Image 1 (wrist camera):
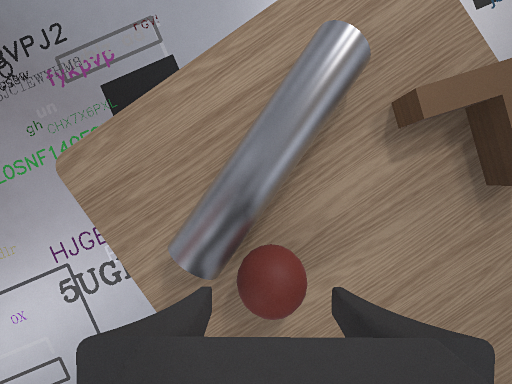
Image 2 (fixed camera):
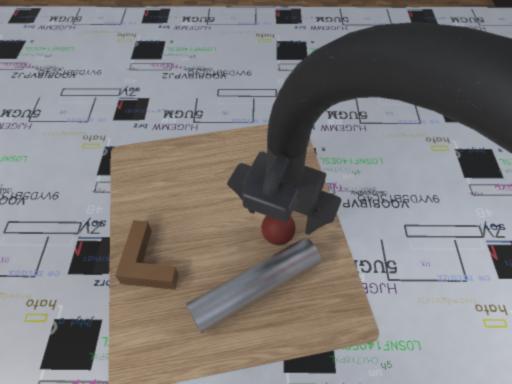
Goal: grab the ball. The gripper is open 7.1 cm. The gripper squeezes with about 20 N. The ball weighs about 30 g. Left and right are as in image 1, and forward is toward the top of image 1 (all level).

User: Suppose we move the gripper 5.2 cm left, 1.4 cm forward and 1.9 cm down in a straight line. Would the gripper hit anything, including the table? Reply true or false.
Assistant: true
